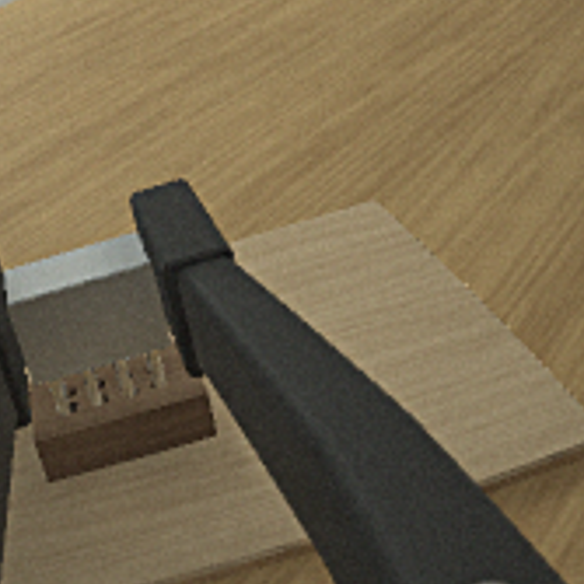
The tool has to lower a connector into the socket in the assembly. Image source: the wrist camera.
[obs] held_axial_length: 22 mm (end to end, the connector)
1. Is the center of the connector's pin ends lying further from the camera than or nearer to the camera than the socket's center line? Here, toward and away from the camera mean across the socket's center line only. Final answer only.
nearer

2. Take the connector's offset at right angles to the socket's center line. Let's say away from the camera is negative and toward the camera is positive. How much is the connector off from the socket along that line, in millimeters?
+12.3 mm

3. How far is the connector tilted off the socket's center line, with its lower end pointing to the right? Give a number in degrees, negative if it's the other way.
0

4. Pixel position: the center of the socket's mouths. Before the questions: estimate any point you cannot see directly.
(113, 387)

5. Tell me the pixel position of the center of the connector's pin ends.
(110, 389)

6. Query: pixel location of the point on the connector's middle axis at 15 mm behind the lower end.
(86, 308)

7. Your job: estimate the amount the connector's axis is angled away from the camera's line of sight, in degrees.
56 deg

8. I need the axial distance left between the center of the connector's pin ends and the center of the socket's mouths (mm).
7.5 mm

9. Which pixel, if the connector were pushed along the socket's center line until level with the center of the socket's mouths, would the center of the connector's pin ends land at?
(121, 427)

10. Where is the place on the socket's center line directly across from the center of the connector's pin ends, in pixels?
(102, 351)
